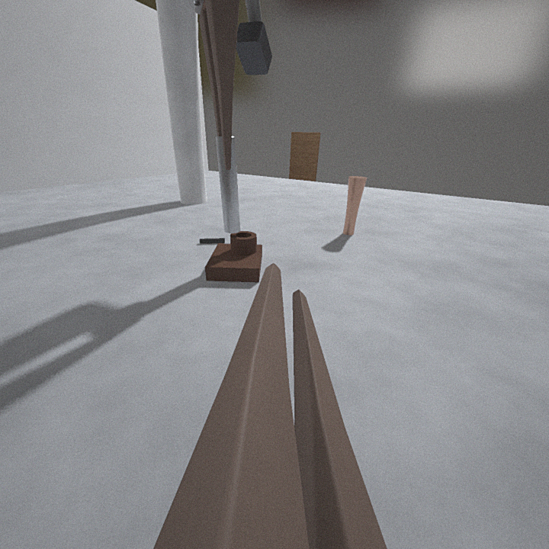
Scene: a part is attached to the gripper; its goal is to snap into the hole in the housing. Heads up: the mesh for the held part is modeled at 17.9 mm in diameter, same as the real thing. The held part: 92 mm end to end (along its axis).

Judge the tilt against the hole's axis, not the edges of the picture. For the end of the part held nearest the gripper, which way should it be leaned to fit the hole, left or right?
right
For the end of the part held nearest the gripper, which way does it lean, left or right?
left
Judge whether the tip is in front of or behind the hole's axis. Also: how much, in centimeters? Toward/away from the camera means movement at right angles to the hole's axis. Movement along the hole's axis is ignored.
Unclear from this view: somewhere between 1.10 cm in front and 0.40 cm behind. I'd look again from closer, or from another side.
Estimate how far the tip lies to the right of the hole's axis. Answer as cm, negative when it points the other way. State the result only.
-1.21
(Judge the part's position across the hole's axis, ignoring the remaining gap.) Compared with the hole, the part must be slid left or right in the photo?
Right
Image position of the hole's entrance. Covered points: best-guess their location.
(243,235)
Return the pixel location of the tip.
(232,230)
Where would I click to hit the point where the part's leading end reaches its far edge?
(232,228)
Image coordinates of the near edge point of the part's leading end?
(232,233)
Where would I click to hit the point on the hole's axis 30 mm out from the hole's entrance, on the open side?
(242,208)
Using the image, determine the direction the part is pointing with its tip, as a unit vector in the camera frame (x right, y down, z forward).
[0.00, 0.88, 0.48]
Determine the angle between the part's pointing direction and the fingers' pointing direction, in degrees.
2
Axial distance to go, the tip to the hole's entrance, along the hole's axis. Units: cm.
0.57 cm
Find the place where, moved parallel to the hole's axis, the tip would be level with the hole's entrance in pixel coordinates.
(232,235)
